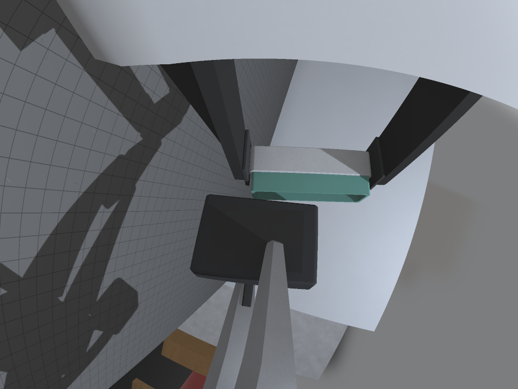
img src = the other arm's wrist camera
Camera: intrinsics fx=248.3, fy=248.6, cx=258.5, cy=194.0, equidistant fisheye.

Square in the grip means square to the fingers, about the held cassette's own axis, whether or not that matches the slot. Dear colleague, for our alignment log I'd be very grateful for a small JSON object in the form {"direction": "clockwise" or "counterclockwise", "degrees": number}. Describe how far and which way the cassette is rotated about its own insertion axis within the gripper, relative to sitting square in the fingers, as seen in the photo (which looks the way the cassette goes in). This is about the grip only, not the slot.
{"direction": "counterclockwise", "degrees": 24}
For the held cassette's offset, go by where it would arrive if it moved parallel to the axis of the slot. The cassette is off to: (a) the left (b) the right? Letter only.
a
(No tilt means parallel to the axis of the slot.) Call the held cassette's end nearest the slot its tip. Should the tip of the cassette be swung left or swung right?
It should be swung left.
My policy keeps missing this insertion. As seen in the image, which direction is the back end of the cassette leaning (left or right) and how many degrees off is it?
Left, 2 degrees
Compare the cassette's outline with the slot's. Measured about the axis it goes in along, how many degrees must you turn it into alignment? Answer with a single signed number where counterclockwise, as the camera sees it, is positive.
+2 degrees
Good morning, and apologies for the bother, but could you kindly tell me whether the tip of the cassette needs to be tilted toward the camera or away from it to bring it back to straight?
Toward
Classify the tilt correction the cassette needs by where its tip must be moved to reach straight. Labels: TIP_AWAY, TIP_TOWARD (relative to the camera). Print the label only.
TIP_TOWARD
